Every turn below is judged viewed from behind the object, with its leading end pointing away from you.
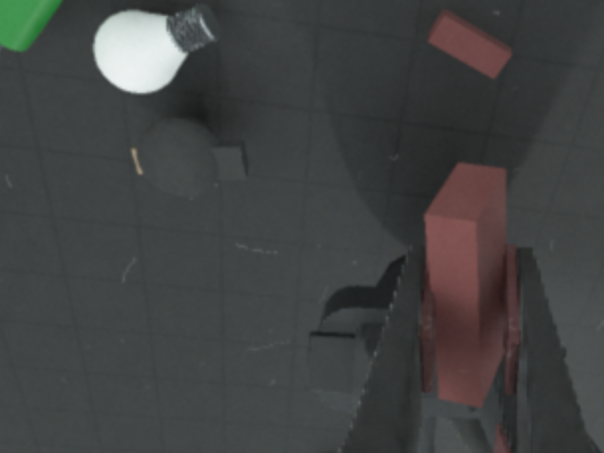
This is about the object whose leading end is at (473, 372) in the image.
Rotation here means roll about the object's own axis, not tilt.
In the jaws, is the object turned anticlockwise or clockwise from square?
Clockwise
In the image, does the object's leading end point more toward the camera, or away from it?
Away
